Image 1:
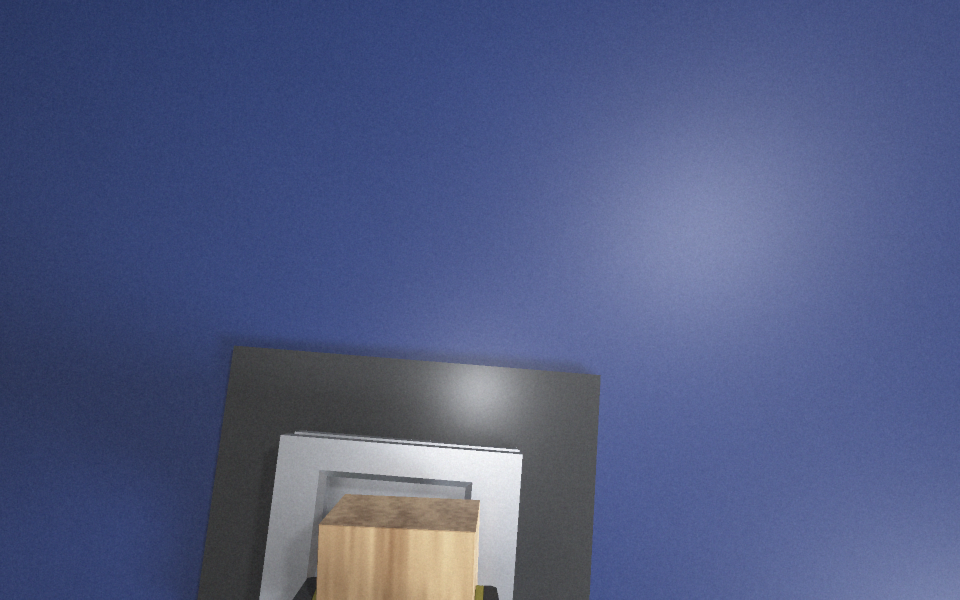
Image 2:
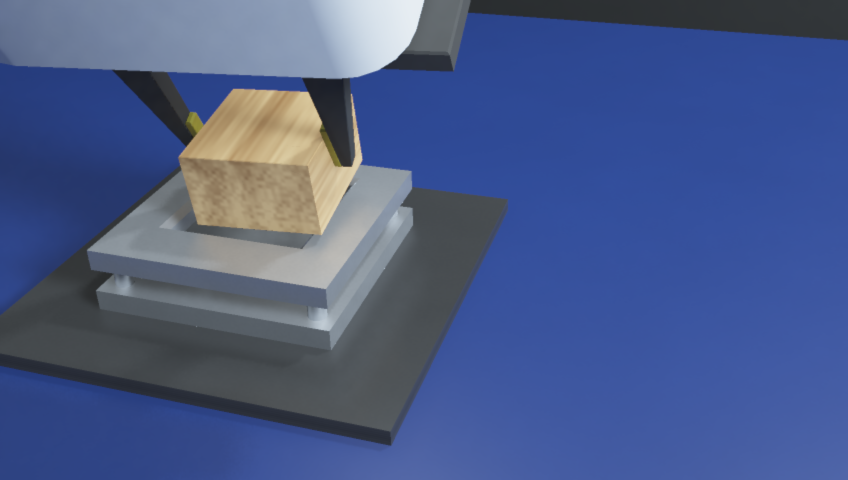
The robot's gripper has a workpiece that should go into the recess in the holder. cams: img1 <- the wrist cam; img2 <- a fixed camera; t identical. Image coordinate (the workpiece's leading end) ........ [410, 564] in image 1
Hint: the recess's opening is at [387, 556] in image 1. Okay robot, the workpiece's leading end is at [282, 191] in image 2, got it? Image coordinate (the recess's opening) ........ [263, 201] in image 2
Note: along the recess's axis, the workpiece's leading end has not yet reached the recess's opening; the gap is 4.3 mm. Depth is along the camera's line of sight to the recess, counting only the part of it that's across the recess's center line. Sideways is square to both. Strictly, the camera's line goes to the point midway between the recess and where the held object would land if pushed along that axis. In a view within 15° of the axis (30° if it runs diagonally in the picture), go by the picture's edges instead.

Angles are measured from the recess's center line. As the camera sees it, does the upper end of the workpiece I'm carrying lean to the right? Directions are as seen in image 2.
No
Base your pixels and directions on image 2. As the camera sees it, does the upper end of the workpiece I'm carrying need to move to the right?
Yes
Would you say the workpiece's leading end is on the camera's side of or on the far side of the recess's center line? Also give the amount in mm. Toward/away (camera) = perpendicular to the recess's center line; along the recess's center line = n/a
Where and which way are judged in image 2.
3.4 mm to the camera's side
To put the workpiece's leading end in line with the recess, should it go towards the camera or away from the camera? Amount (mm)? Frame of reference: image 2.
3.4 mm away
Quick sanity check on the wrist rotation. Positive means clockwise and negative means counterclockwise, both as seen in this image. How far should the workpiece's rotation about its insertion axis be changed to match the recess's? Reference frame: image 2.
3°
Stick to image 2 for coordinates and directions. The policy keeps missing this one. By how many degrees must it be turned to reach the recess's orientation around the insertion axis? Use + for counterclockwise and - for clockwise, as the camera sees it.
-3°
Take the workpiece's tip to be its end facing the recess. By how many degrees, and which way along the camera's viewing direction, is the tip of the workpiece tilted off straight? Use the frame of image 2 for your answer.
6° away from the camera
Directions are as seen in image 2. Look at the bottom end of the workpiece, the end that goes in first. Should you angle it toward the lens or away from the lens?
toward
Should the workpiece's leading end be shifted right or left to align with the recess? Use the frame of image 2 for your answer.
Left
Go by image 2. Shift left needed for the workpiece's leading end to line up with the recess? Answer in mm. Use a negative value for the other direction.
5.6
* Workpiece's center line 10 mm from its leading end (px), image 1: [403, 582]
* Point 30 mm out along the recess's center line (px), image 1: [366, 596]
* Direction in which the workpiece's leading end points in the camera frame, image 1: [0.04, 0.01, 1.00]
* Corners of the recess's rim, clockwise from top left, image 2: [168, 225], [233, 165], [351, 180], [298, 244]
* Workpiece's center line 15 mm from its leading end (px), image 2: [272, 145]
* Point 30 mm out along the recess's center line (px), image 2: [252, 102]
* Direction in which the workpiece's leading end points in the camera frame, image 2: [0.09, 0.79, 0.61]
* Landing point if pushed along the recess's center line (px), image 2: [284, 205]
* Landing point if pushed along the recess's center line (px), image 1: [412, 559]
